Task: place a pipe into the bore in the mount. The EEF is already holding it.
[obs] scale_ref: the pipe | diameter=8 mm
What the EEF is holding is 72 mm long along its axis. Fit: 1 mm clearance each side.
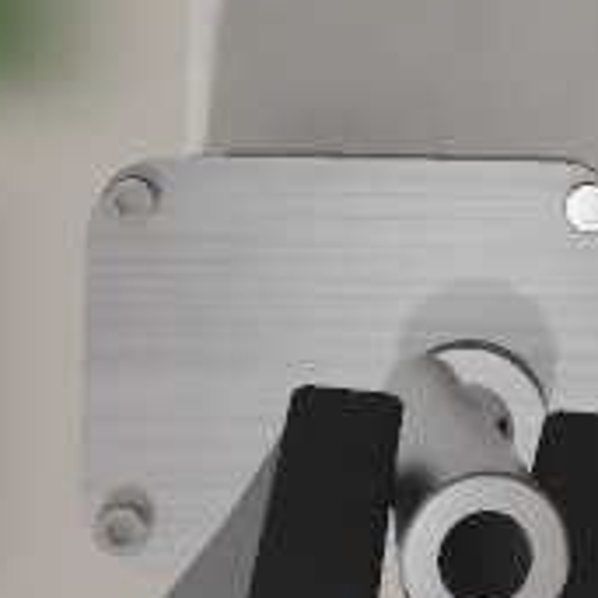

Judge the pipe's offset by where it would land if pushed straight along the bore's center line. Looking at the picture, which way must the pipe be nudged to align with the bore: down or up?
Down
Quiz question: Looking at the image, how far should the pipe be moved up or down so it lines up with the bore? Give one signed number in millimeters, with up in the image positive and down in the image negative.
-8.2 mm
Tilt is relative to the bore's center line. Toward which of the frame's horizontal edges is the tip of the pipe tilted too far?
Toward the bottom edge
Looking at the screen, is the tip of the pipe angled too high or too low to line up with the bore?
Too low
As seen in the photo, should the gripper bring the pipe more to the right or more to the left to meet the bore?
It should bring it more to the right.
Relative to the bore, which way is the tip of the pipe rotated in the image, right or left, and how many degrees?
Left, 8 degrees
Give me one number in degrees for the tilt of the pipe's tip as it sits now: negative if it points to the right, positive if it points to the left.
+8°
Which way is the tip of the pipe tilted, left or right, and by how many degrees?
Left, 8 degrees
